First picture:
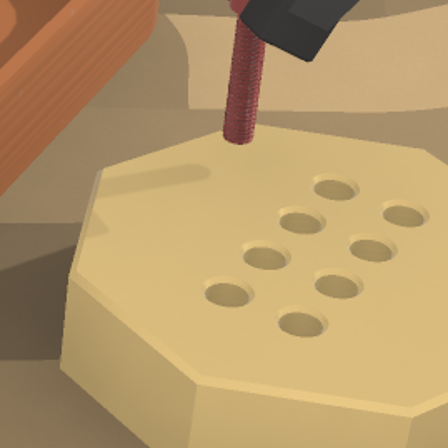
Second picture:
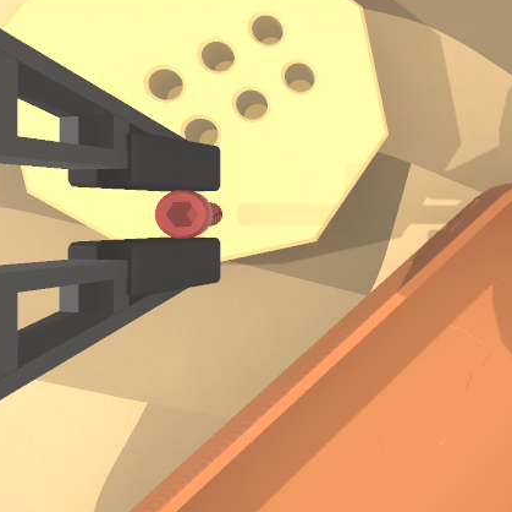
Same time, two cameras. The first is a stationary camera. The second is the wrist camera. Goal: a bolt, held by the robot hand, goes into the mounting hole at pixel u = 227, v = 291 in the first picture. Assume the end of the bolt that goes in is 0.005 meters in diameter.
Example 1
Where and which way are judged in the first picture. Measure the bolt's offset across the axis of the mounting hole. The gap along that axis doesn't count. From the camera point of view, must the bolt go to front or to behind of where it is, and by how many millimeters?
To front, 35.4 mm
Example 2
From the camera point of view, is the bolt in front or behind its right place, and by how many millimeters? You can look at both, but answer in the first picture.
Behind, 35.4 mm
